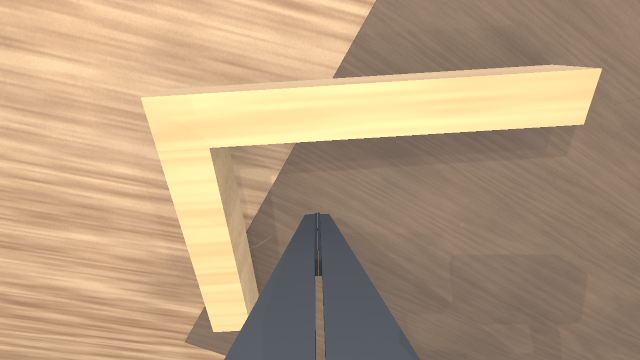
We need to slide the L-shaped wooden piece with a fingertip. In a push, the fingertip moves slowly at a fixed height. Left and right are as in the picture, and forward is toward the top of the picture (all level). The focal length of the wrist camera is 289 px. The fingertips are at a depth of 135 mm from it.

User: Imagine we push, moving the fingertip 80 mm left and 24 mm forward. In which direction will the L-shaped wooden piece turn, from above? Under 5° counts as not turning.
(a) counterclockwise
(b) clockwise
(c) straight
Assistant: b
